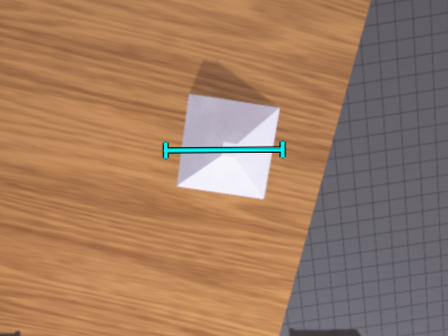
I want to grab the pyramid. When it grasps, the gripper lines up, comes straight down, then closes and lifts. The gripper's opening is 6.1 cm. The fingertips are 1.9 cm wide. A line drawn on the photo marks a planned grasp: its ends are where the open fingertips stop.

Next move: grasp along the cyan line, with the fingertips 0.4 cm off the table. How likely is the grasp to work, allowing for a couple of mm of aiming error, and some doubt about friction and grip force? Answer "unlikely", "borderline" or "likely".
unlikely
